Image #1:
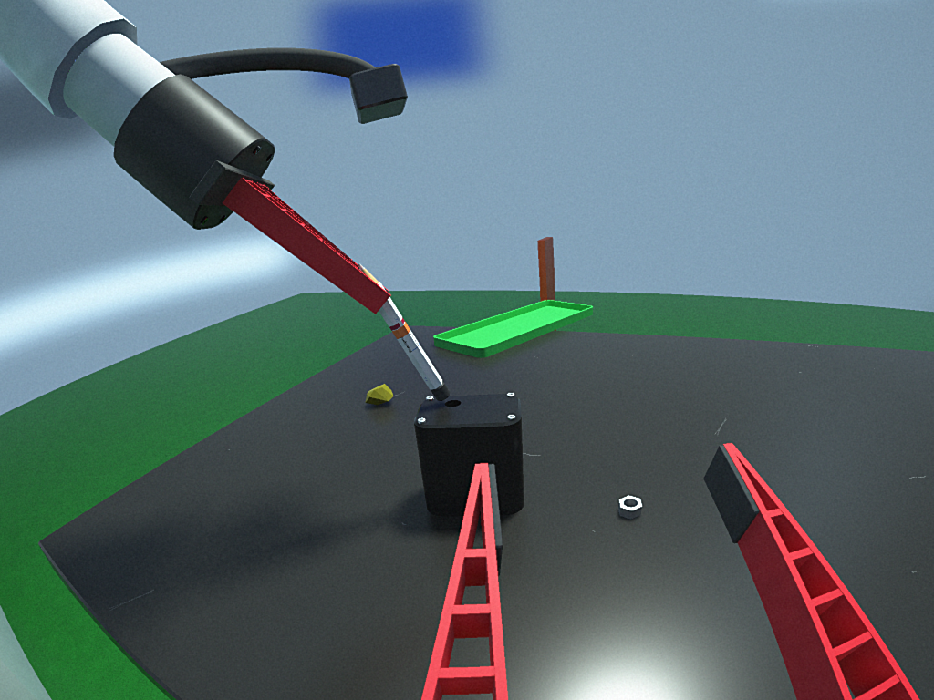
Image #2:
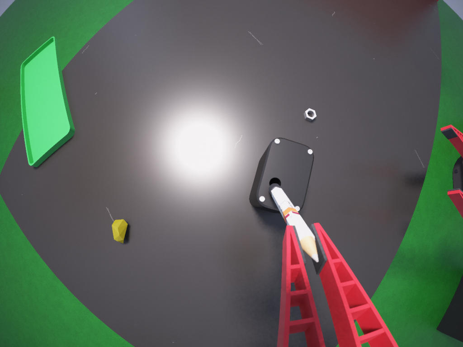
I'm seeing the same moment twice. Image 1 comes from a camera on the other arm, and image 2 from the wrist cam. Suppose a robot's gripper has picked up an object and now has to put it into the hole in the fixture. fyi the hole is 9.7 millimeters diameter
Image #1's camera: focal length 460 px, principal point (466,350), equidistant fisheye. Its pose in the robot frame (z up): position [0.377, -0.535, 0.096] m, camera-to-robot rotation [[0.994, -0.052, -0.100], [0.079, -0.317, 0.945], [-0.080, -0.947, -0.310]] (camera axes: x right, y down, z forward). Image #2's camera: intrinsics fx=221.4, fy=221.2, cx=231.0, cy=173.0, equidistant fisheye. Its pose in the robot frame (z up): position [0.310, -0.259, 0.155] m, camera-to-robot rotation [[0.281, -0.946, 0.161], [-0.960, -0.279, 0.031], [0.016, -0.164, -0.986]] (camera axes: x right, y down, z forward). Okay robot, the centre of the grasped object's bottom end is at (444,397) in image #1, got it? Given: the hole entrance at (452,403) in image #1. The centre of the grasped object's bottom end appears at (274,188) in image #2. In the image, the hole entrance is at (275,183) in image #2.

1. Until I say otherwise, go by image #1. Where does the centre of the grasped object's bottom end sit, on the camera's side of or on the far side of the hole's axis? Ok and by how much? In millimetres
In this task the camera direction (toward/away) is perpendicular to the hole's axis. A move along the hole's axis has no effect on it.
1.2 mm to the far side
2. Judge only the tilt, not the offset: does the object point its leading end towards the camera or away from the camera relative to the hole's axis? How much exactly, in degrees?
4° away
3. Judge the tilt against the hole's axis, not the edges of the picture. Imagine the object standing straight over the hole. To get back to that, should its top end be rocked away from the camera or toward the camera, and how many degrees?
Away from the camera, 4 degrees.
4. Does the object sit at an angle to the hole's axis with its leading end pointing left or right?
right
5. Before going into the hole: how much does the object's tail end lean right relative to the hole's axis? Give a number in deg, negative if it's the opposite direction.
-24
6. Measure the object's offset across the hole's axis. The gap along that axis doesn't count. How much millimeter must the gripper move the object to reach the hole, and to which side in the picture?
4.7 mm to the right
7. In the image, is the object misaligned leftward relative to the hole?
Yes
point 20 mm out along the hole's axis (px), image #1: (449,372)
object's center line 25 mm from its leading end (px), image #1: (422,363)
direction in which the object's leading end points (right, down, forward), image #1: [0.48, 0.80, 0.36]
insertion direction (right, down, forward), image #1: [0.08, 0.95, 0.31]
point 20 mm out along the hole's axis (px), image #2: (281,180)
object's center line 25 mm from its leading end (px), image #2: (281,200)
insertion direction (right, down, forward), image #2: [-0.02, 0.16, 0.99]
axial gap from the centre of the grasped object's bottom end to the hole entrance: 4.1 mm
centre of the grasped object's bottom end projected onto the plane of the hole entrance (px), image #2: (273,189)
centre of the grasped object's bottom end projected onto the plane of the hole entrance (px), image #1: (444,403)
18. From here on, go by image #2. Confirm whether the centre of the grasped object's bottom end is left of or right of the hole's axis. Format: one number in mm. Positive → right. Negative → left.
-1.7
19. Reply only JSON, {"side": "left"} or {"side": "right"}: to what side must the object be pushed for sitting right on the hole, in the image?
{"side": "right"}
